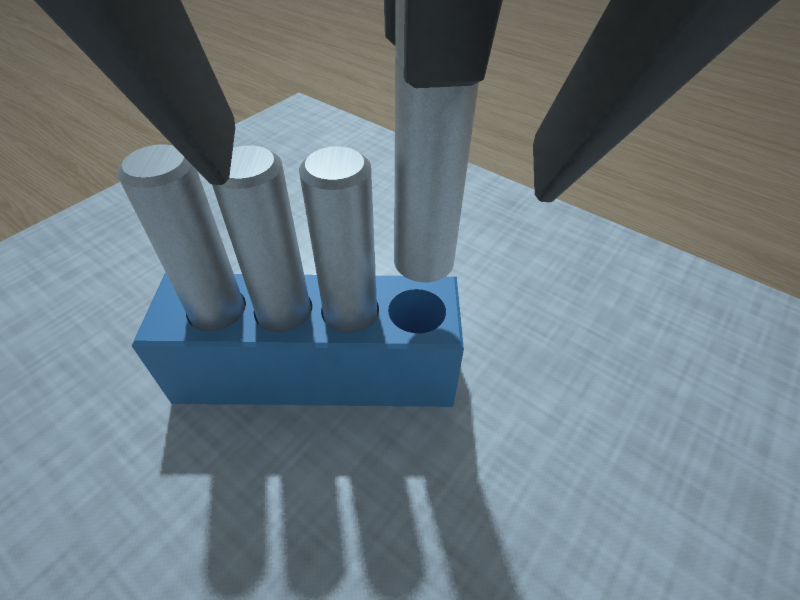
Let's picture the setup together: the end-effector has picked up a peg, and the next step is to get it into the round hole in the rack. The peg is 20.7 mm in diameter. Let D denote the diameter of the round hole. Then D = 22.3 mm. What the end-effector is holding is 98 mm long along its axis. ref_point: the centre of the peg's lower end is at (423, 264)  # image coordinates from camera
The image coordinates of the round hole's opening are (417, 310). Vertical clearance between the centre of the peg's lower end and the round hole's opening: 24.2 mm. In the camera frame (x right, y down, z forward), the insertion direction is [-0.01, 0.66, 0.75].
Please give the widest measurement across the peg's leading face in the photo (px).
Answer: 48 px
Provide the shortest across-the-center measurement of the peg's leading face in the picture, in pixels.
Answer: 33 px
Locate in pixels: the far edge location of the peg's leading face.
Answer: (424, 248)
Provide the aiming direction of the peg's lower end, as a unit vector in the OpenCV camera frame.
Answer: [-0.01, 0.66, 0.75]
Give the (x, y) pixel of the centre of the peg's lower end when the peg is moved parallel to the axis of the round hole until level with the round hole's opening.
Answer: (420, 309)
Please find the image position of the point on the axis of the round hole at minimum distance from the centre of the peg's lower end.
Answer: (419, 265)
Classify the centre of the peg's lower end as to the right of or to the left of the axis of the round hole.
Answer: Right
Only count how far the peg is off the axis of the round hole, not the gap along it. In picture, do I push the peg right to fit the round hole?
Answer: No
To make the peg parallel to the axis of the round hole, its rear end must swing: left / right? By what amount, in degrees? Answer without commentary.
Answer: 0°
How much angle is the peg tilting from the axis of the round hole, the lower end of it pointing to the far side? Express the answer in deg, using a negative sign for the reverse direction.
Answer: 0
